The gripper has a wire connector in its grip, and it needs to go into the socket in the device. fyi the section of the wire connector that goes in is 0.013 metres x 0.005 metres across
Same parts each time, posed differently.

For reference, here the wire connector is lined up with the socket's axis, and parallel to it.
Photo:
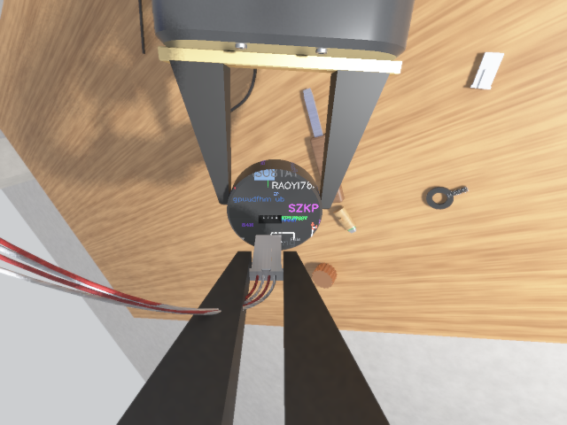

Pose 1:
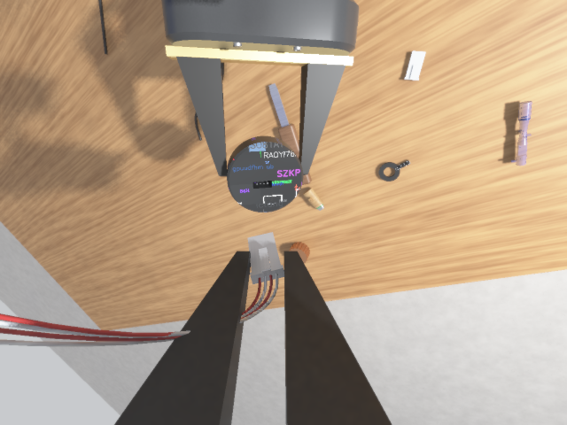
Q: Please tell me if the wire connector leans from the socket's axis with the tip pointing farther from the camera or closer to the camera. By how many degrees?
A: 2.3 degrees closer
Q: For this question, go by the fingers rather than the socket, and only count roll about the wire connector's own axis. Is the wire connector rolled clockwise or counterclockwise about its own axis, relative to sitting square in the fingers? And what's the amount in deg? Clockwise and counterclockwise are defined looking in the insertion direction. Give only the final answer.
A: 8.8 degrees counterclockwise
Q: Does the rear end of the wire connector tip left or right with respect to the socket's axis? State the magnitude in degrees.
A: 0.1 degrees right
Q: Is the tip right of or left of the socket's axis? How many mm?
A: 7 mm left
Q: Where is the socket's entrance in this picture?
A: (262, 184)
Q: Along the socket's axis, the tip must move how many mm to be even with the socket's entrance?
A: 63 mm

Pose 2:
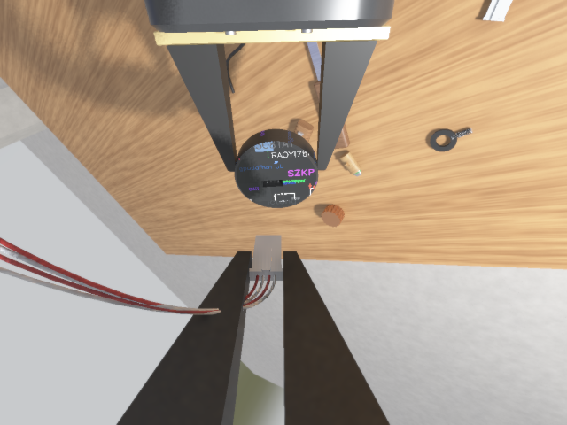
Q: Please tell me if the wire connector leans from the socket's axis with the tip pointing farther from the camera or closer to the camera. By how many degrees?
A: 13.9 degrees farther
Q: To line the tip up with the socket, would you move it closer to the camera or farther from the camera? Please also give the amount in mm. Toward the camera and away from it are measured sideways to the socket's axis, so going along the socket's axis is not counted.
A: 4 mm farther
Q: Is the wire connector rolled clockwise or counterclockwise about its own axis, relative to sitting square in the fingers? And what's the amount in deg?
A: 0.0 degrees
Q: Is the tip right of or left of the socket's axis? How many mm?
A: 0 mm
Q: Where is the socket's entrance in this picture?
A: (272, 183)
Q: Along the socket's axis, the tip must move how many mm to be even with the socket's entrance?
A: 50 mm
